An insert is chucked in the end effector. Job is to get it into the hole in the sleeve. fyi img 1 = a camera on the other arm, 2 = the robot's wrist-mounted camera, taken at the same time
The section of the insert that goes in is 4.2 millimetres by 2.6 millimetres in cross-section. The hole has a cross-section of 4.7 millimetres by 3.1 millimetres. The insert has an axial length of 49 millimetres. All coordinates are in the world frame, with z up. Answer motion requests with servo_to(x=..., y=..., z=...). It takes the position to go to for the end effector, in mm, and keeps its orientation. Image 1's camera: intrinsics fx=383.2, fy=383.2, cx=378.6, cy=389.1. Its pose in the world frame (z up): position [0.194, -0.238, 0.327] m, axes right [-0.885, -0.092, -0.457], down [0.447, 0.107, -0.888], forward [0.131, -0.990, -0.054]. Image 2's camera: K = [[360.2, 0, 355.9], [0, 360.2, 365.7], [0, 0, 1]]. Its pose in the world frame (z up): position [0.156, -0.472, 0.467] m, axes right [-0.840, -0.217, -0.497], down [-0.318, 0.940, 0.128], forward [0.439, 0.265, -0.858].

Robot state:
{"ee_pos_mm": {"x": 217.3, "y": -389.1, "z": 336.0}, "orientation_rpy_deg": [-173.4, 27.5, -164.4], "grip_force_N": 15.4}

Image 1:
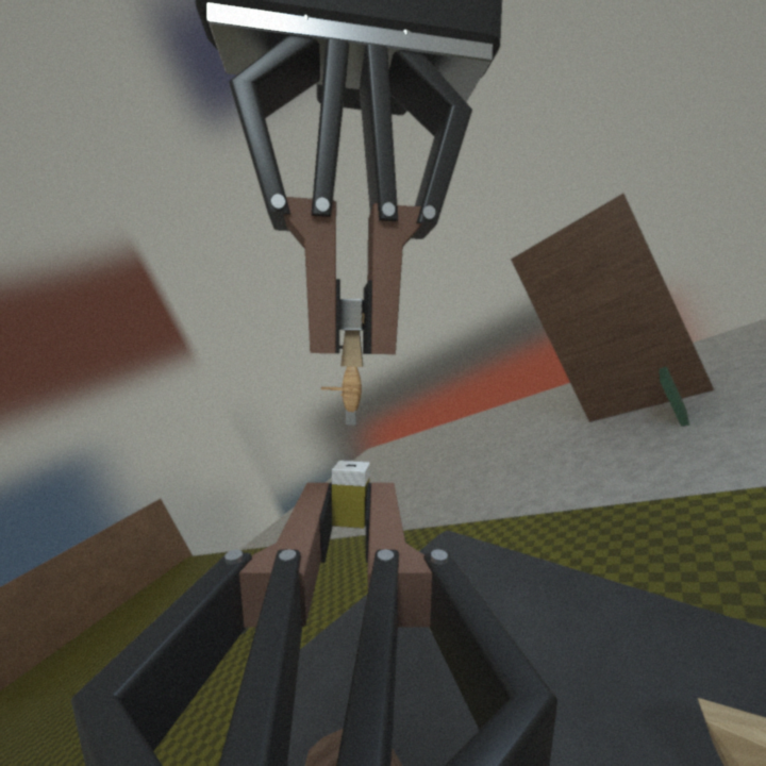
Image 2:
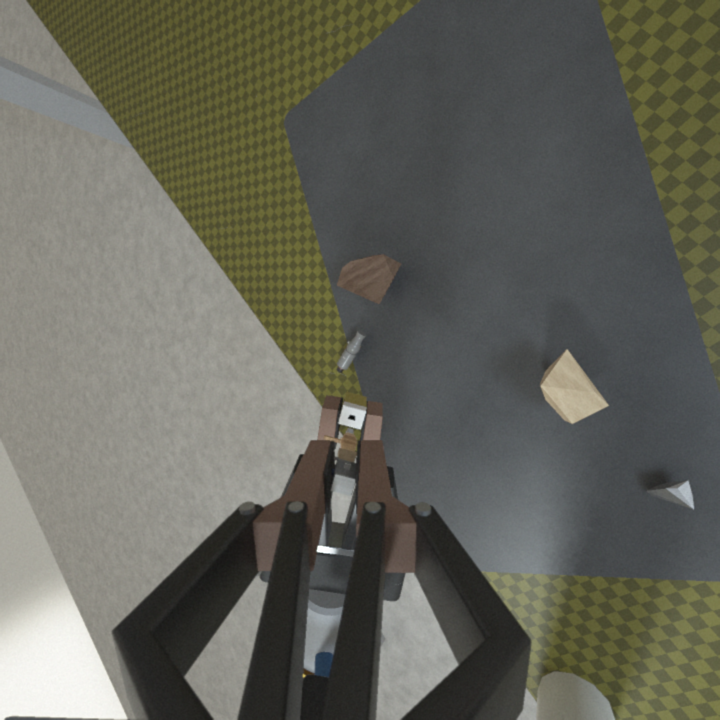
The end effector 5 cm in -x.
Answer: servo_to(x=167.3, y=-389.1, z=336.0)
